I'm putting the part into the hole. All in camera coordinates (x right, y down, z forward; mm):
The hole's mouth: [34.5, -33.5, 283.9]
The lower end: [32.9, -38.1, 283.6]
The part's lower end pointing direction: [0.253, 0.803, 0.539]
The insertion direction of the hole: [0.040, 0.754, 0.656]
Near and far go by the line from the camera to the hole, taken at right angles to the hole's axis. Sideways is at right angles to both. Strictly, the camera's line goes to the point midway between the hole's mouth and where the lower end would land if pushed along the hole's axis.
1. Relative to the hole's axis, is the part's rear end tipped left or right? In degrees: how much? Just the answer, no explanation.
13° left
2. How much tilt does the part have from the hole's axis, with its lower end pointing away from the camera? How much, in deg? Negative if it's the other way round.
-6
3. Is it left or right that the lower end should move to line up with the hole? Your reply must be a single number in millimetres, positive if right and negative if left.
1.8
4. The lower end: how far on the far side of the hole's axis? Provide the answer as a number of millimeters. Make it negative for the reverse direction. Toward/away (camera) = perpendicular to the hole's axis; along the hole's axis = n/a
2.6
